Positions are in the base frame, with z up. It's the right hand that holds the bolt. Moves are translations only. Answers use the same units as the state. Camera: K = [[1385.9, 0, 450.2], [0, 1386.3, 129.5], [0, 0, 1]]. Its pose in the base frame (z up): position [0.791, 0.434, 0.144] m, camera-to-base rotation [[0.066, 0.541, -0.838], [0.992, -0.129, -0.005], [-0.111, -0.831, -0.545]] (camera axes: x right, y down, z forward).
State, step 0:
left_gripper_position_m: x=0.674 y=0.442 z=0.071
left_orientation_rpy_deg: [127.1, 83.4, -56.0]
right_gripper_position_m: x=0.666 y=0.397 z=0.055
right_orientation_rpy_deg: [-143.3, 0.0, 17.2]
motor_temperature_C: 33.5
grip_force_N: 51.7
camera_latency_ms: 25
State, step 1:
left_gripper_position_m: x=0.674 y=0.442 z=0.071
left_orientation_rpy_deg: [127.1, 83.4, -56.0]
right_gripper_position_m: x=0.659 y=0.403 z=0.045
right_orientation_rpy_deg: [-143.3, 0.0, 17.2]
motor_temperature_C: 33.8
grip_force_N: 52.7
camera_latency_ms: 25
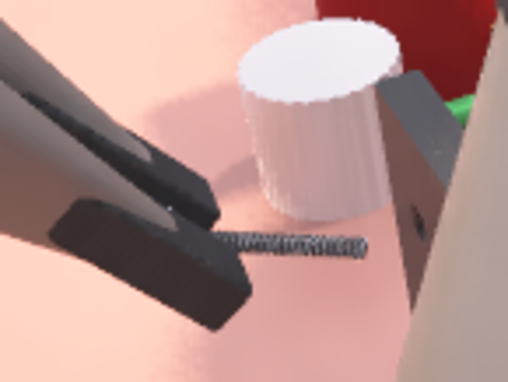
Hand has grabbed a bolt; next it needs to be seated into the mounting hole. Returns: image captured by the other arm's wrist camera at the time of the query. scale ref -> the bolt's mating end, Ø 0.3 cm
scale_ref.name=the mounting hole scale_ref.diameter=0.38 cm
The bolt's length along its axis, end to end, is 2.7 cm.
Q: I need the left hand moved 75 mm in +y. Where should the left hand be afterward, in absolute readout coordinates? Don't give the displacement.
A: x=0.674 y=0.517 z=0.071
